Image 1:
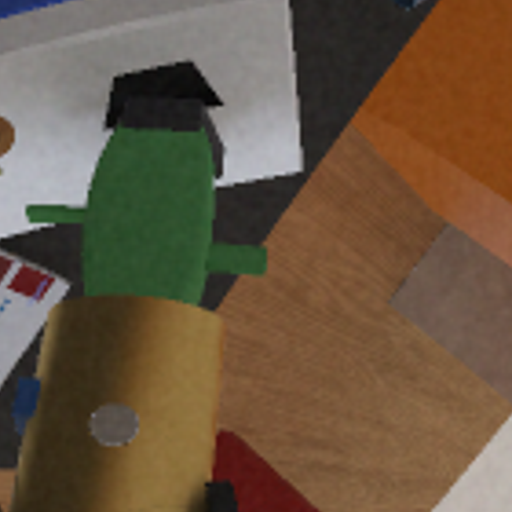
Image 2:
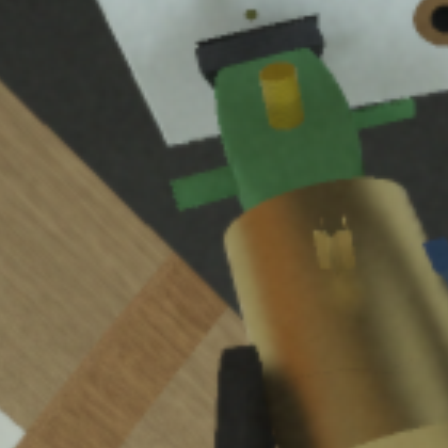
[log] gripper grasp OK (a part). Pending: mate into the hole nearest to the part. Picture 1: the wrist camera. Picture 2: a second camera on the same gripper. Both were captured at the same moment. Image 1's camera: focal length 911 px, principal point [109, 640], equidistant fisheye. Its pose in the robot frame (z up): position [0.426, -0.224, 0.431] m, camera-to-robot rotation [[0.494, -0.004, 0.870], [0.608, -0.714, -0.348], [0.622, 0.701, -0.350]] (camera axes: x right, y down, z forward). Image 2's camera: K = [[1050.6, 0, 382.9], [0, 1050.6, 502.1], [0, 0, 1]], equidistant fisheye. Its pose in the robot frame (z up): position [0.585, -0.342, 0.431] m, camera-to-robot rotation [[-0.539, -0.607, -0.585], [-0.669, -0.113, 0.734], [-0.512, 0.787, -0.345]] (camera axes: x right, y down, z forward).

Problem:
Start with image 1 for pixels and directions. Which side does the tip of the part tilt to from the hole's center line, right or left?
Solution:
Right

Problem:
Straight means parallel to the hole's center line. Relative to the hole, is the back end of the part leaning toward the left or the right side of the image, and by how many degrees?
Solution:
Toward the left side, 15 degrees

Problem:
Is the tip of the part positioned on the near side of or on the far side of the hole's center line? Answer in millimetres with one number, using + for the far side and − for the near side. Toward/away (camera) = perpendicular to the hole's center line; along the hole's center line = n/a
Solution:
2.5

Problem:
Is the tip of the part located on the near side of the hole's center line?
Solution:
No

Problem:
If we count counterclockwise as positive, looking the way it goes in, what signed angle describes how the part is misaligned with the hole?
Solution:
-8°
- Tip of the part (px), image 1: [166, 118]
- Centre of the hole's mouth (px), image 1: [158, 93]
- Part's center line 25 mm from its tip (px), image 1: [150, 224]
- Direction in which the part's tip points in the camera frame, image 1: [0.13, -0.95, 0.27]
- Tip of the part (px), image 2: [259, 57]
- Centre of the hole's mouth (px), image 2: [266, 54]
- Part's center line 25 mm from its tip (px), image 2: [288, 141]
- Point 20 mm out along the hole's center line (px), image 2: [256, 126]
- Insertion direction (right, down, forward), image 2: [0.00, -0.85, 0.52]
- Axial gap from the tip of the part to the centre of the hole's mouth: 4.4 mm
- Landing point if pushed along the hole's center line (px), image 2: [261, 43]
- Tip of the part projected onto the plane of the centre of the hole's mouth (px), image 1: [161, 103]

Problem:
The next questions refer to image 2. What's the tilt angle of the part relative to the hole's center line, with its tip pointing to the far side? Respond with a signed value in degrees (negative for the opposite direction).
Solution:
6

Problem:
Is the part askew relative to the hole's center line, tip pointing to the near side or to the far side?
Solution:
Far side
